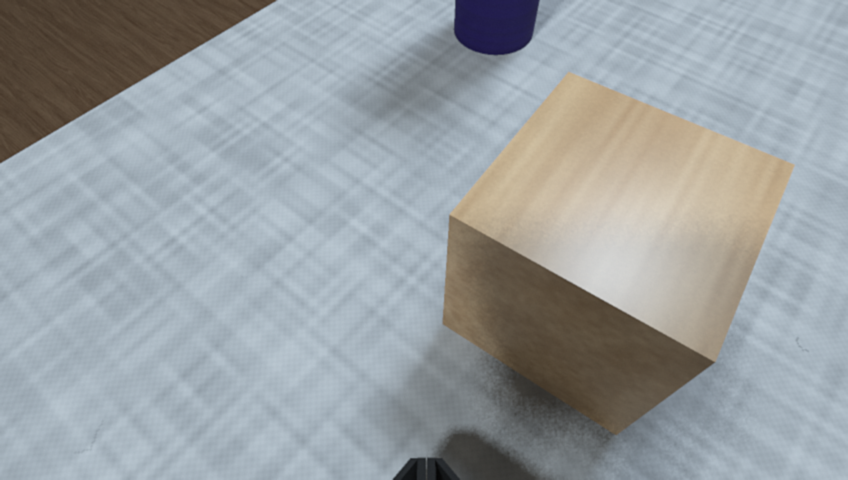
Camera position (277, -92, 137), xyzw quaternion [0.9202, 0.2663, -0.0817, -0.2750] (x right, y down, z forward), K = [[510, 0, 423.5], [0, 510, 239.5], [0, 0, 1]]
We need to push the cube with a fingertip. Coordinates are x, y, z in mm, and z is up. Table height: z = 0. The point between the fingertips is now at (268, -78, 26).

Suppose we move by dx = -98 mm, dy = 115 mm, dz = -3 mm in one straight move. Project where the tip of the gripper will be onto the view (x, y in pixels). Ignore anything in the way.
(367, 33)

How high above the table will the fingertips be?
23 mm

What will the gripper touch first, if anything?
The cube
